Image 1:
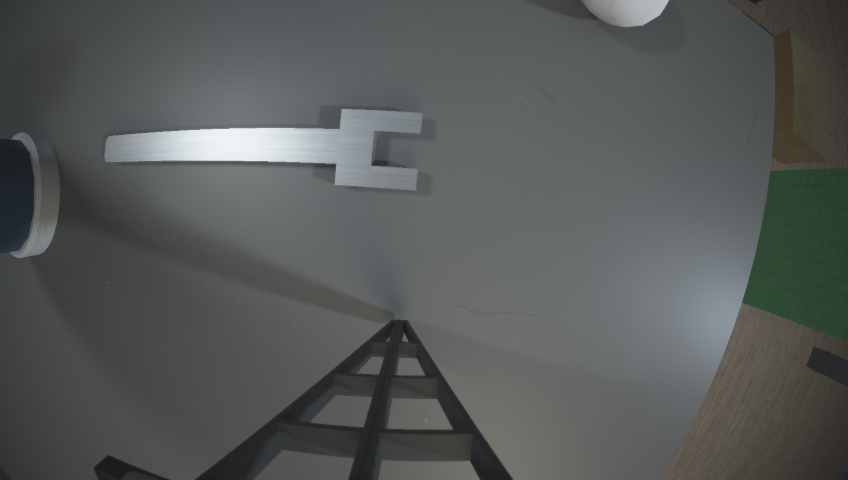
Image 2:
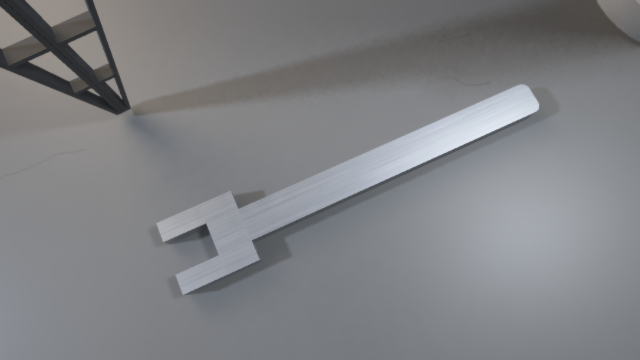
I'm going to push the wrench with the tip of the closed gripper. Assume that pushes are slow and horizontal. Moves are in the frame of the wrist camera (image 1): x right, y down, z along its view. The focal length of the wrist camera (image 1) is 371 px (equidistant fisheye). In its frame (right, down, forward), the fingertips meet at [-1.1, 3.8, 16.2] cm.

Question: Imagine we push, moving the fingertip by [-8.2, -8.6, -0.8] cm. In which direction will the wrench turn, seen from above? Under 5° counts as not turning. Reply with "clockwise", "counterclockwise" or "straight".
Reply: straight
